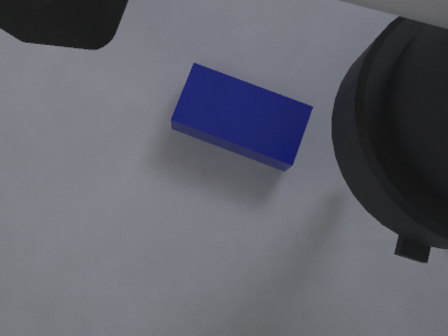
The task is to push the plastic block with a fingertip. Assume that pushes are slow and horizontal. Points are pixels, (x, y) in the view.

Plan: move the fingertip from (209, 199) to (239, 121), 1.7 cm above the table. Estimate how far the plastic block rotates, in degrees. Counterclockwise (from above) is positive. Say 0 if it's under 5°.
0

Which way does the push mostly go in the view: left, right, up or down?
up
